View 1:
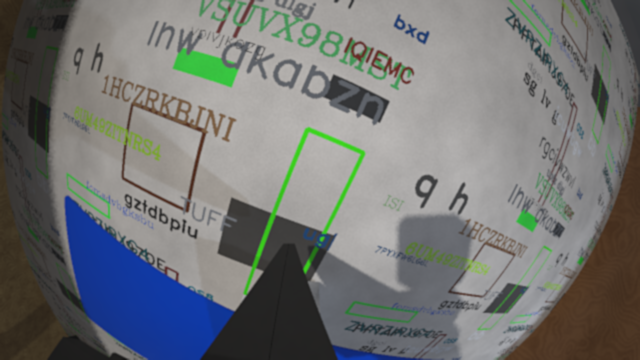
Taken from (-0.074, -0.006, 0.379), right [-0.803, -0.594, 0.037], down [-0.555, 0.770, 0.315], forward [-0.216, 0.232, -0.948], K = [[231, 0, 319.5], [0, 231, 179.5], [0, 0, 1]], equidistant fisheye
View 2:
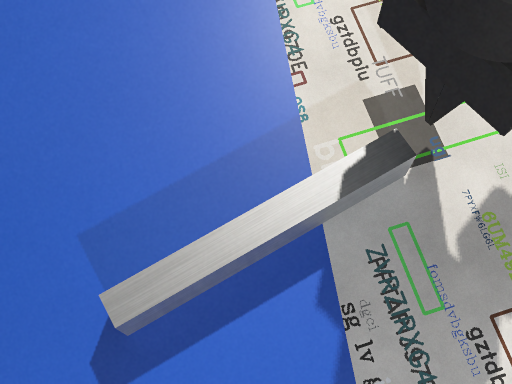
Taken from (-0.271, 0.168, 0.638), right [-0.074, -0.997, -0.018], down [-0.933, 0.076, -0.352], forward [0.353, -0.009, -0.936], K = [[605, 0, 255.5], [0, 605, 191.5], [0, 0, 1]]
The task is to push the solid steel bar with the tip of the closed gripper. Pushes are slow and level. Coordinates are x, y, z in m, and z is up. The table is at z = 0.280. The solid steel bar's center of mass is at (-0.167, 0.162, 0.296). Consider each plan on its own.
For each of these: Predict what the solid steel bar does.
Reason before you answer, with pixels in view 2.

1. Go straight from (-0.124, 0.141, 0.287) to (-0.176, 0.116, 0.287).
Center of mass: (263, 230)
Path: (290, 167) to (341, 243)
Looking along the push, its line passes 0.037 m left of the center of mass.
Pushing on the left turns it clockwise.
Answer: It slides, and turns clockwise by about 25° (seen from above).

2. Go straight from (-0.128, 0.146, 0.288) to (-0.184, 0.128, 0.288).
Center of mass: (263, 230)
Path: (283, 172) to (323, 258)
Looking along the push, its line passes 0.027 m left of the center of mass.
Pushing on the left turns it clockwise.
Answer: It slides, and turns clockwise by about 30° (seen from above).
